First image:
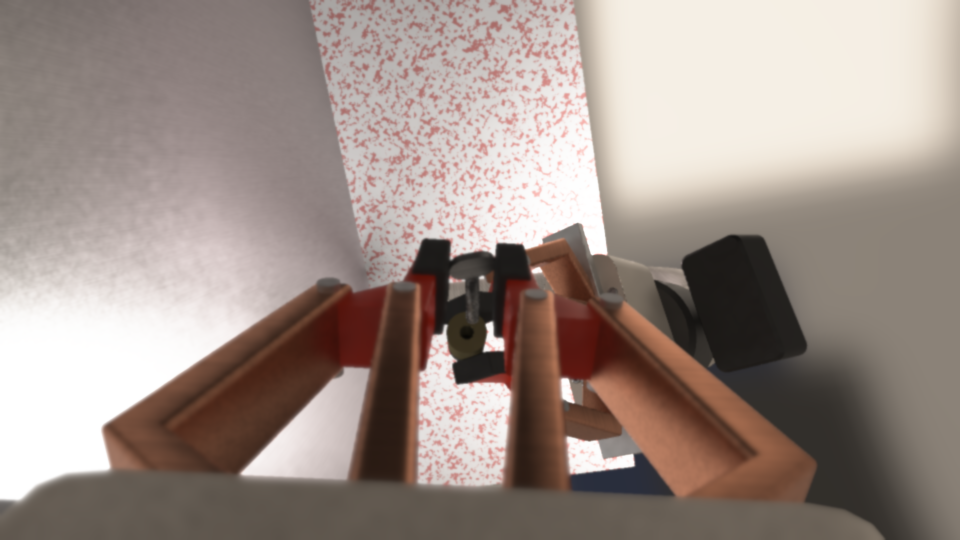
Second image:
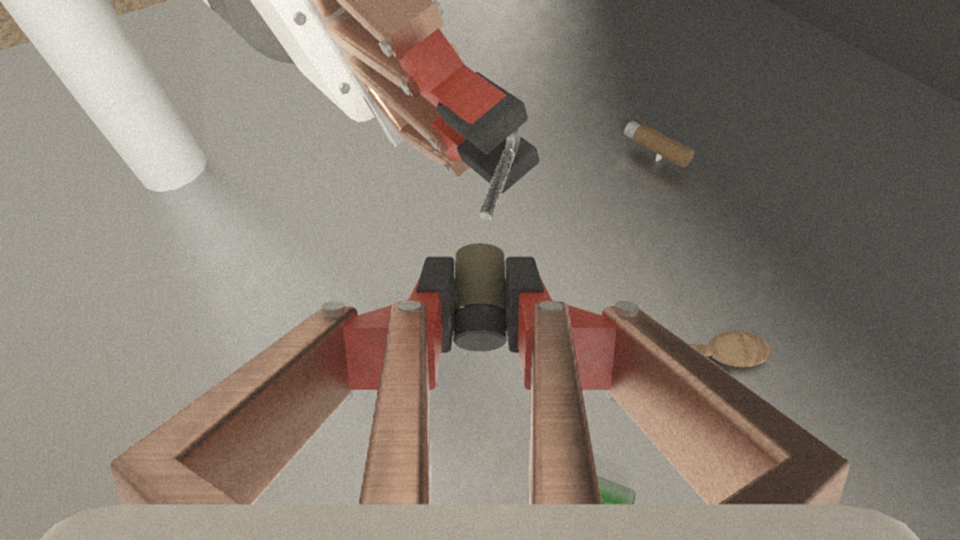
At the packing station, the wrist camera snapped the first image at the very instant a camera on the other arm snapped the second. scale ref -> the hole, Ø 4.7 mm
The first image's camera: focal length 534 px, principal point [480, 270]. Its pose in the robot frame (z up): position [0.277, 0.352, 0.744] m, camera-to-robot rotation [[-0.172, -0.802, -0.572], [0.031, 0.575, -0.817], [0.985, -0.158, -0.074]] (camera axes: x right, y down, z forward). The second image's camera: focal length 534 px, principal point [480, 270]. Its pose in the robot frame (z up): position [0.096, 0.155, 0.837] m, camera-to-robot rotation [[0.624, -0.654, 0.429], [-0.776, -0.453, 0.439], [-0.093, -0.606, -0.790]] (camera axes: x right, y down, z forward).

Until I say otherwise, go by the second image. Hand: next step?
Tilt the gripped thumb screw's tail end 18° left and 3° away from the camera, pivoting on its tip. Shift the gripped thumb screw 1.6 mm left and 2.1 mm away from the camera. Then guide it straight in.
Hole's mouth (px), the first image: [466, 332]
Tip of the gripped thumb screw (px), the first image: [472, 318]
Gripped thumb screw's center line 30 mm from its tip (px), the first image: [471, 260]
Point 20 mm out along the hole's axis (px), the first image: [467, 319]
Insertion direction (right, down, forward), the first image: [-0.03, 0.30, 0.95]
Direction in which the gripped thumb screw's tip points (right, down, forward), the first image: [-0.01, 0.58, 0.81]
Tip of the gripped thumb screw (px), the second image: [485, 216]
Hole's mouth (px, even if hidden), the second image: [480, 256]
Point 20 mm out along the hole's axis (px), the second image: [480, 197]
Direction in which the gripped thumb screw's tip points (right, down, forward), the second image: [-0.31, 0.85, -0.42]
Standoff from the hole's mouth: 11.9 mm
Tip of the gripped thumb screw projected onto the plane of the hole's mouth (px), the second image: [485, 252]
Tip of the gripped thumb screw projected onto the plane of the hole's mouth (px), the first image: [471, 326]
